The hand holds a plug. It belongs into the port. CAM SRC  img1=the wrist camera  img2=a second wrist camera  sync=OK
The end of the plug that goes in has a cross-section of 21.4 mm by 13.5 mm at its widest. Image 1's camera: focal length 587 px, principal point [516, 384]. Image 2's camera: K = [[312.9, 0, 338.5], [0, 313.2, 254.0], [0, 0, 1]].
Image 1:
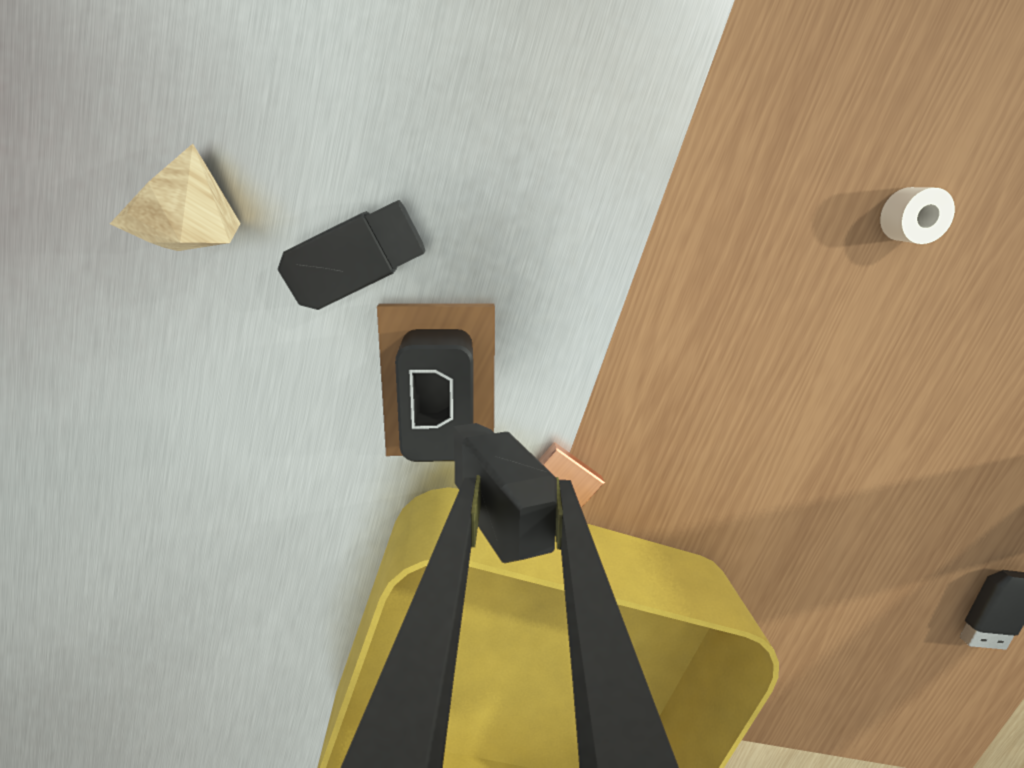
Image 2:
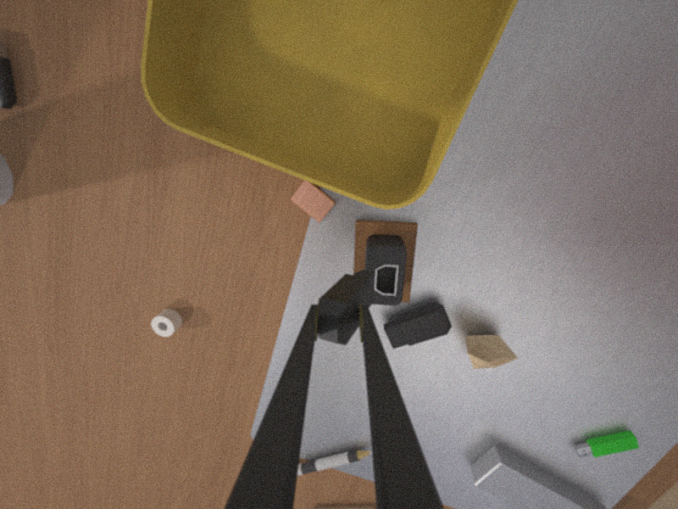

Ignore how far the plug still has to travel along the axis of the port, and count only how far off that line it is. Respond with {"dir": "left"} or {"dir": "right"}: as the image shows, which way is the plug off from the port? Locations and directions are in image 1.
{"dir": "right"}
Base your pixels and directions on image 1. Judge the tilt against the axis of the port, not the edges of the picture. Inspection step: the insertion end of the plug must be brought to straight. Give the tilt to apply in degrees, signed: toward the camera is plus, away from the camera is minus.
2°
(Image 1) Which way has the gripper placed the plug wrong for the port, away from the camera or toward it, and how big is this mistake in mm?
Away from the camera, 8 mm.
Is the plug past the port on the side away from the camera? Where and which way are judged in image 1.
Yes
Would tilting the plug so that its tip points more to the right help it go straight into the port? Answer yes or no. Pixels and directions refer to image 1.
yes
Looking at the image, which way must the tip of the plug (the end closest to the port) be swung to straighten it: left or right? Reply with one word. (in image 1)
right
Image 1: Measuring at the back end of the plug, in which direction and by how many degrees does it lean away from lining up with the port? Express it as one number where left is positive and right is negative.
-18°
